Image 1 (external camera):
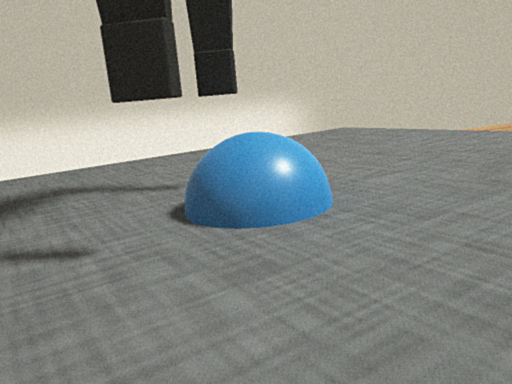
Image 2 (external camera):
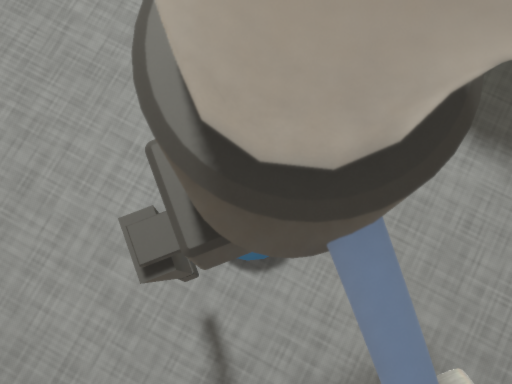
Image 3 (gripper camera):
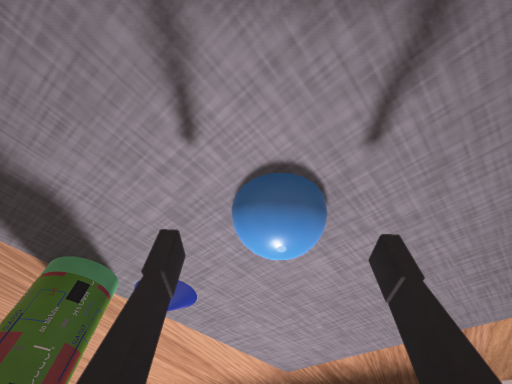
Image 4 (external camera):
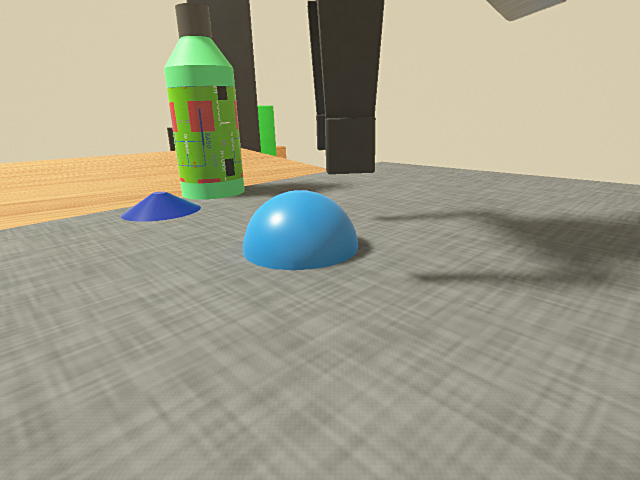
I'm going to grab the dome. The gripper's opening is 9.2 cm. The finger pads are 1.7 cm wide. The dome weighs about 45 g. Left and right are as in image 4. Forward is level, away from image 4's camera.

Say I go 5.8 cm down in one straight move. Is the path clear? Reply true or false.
false
